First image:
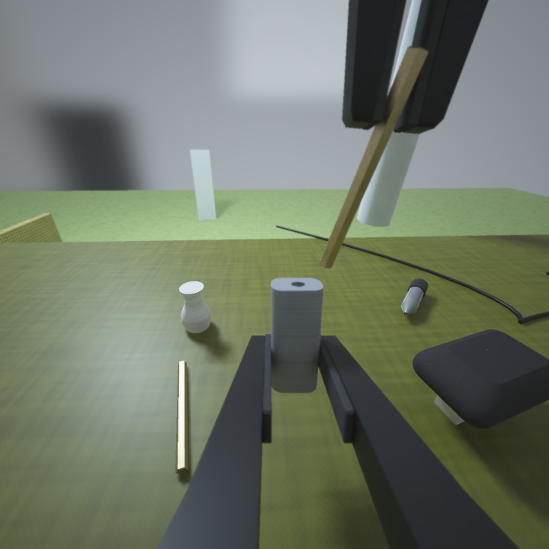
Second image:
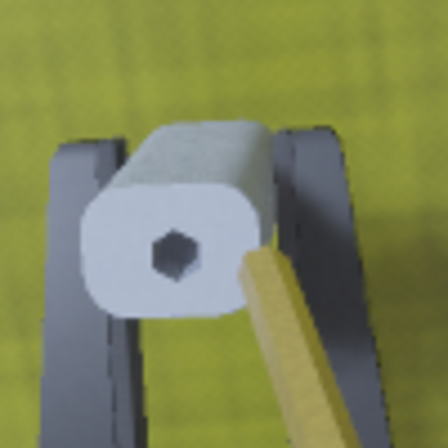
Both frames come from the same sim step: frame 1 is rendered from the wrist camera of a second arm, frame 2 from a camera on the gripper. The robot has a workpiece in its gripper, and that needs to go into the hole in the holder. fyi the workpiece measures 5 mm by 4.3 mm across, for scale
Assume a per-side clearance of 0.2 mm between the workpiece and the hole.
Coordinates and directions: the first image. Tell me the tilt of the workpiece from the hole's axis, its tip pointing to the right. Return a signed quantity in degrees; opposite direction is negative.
-16

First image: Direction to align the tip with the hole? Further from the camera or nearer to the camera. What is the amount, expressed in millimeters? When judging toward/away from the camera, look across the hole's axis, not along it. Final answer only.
2 mm nearer

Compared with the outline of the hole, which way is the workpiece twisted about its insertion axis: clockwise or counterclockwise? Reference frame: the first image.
It's twisted clockwise.

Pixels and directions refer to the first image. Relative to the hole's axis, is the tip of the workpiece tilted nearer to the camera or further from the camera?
further
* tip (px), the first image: (325, 265)
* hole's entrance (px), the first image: (298, 284)
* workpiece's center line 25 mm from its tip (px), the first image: (356, 193)
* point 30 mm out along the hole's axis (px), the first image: (301, 192)
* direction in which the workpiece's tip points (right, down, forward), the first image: [-0.23, 0.79, 0.57]
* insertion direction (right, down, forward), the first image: [0.00, 0.95, 0.30]
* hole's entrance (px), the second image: (176, 255)
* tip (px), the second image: (262, 265)
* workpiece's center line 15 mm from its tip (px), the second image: (294, 357)
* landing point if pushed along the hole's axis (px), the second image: (266, 248)
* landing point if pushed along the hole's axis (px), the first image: (323, 283)
